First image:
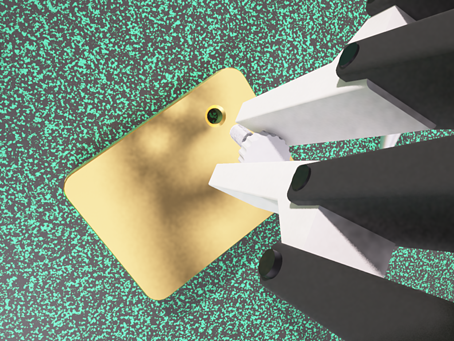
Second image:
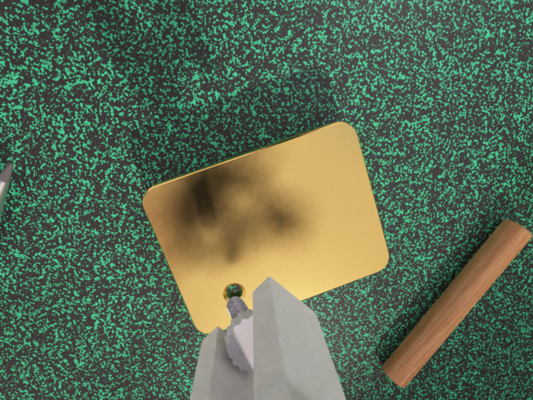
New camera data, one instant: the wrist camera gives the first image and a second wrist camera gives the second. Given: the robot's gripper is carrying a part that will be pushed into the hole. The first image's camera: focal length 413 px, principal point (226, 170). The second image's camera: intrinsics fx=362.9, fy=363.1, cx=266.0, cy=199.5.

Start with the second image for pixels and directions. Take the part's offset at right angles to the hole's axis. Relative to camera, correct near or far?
Far

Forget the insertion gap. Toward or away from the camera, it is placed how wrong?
Too much toward the camera

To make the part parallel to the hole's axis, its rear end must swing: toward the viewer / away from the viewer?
away

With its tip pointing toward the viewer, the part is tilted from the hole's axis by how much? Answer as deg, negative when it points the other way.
-10
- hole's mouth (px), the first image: (215, 116)
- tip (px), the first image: (237, 132)
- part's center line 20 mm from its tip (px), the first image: (255, 148)
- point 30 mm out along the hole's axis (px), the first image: (243, 117)
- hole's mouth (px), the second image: (234, 293)
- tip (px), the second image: (235, 305)
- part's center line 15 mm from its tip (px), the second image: (244, 321)
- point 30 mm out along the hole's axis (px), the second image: (238, 338)
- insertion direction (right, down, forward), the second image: [-0.13, -0.21, 0.97]
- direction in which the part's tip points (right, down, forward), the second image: [-0.25, -0.03, 0.97]
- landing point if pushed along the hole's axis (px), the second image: (232, 279)
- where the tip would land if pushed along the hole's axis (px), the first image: (220, 129)
